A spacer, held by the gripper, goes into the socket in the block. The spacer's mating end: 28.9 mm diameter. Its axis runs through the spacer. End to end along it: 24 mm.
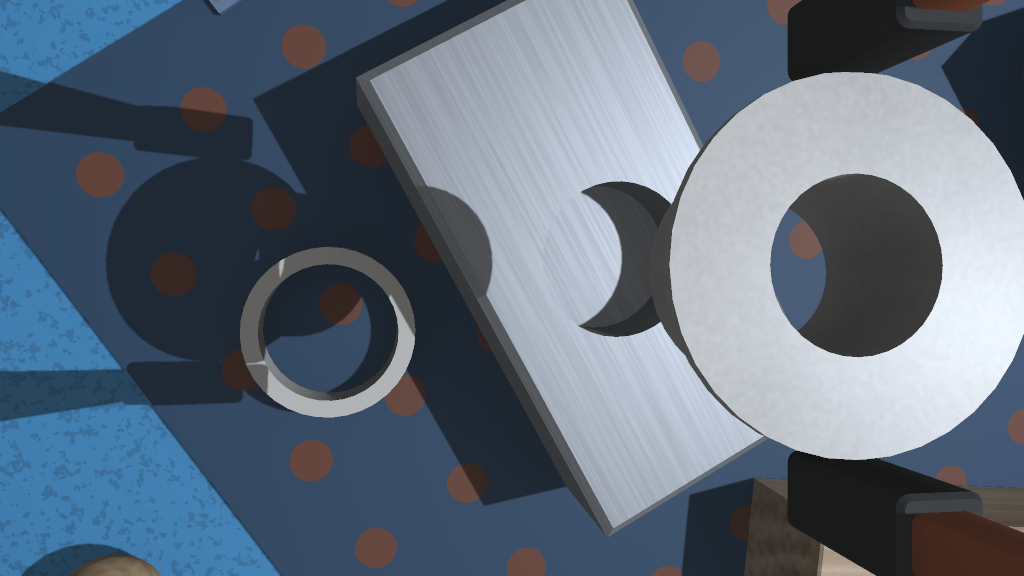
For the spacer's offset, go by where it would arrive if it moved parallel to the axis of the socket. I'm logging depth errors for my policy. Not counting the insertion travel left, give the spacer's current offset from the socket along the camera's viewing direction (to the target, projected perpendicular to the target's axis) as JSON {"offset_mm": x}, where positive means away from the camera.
{"offset_mm": -1}
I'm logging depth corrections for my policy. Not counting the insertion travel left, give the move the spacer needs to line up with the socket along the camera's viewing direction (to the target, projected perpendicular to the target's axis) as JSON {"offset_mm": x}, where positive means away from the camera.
{"offset_mm": 1}
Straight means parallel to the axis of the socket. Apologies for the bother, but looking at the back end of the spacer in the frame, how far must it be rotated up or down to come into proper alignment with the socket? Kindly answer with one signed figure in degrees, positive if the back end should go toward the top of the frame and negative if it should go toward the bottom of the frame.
-4°
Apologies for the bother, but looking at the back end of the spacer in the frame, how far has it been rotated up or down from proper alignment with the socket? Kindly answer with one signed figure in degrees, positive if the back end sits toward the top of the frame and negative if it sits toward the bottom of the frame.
+4°
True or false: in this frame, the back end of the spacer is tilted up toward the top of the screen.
True
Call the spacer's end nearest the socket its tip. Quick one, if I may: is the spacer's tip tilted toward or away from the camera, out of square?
Away
